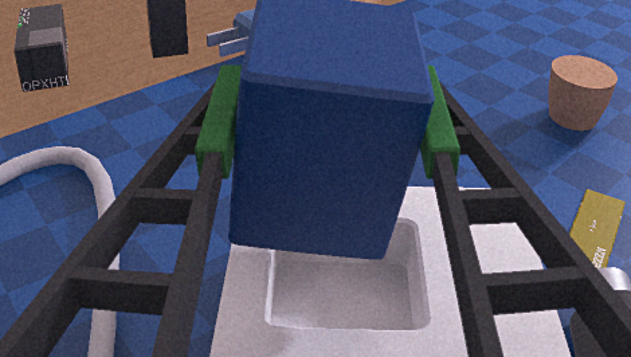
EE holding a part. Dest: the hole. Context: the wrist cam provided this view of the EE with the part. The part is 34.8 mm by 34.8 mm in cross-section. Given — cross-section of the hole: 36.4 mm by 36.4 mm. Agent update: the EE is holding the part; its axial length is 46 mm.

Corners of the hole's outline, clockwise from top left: (276, 215), (413, 220), (427, 327), (262, 322)
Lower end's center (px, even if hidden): (308, 200)
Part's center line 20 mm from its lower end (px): (320, 137)
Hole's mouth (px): (345, 268)
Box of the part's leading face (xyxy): [233, 148, 379, 259]
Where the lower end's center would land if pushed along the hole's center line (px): (307, 242)
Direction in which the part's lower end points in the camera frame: [-0.15, 0.84, 0.52]

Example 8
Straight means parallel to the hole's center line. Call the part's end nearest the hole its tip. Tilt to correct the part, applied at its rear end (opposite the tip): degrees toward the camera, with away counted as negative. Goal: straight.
-5°

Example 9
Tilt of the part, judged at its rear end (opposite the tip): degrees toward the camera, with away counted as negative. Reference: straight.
5°

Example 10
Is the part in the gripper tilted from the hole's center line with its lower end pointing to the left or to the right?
Left

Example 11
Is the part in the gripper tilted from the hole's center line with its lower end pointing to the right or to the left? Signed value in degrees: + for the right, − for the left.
-6
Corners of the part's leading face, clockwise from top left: (248, 148), (372, 163), (379, 259), (233, 243)

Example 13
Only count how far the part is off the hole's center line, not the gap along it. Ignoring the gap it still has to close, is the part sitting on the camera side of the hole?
No

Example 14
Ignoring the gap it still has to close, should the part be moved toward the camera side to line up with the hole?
Yes
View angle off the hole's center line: 44°

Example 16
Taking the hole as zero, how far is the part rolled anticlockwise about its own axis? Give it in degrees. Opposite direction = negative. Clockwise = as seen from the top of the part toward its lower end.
1

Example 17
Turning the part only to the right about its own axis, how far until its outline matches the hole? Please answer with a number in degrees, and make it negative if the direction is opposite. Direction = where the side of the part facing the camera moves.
-1
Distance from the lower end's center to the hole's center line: 12.6 mm
